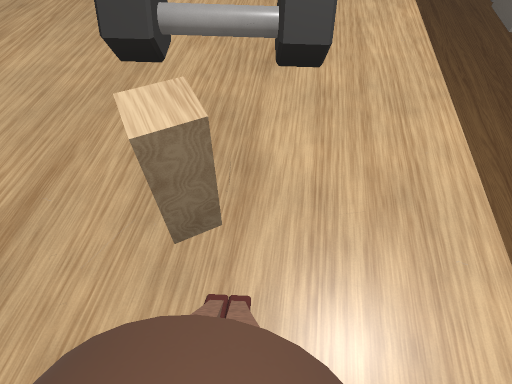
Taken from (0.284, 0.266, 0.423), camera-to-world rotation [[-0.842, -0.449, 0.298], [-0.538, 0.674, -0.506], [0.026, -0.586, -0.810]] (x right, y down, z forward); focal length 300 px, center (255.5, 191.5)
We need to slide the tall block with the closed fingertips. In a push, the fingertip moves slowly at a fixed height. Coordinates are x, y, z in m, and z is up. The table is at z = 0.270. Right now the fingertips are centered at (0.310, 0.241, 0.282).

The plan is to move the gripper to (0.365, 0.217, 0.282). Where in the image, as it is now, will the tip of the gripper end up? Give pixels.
(171, 215)

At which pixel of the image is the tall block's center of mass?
(178, 172)

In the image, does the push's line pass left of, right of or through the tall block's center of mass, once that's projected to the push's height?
Left of it

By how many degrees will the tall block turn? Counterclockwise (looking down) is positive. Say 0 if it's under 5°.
-35

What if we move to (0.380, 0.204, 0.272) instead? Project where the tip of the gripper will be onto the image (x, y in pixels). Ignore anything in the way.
(172, 197)

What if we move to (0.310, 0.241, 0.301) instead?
(226, 298)

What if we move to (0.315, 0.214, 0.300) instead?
(252, 242)
